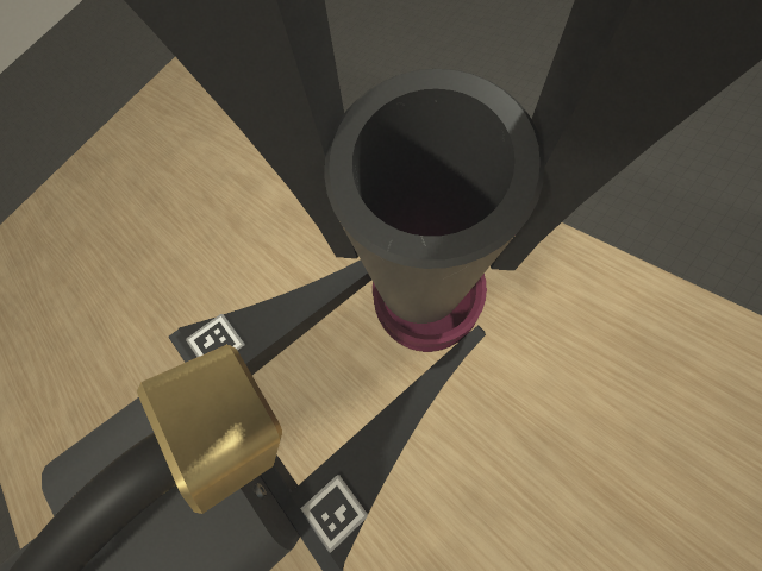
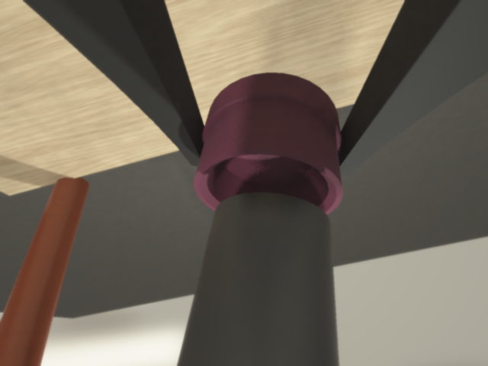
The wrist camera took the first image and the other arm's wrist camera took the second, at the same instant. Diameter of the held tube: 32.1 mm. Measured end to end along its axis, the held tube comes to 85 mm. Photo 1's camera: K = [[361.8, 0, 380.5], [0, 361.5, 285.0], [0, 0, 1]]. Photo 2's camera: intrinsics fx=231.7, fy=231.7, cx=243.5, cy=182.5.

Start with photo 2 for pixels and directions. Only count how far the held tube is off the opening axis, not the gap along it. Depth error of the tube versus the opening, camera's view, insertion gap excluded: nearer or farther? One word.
nearer
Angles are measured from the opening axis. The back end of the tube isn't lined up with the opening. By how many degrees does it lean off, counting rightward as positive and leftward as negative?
-1.6°
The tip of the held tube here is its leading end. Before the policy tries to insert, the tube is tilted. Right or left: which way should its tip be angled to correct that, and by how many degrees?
Left, 1.6 degrees
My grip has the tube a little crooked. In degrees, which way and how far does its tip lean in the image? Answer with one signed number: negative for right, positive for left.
-1.6°
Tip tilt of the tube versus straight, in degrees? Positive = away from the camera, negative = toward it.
+1.6°
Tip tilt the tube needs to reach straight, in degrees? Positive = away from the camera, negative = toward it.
-1.6°
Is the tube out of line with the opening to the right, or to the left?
right
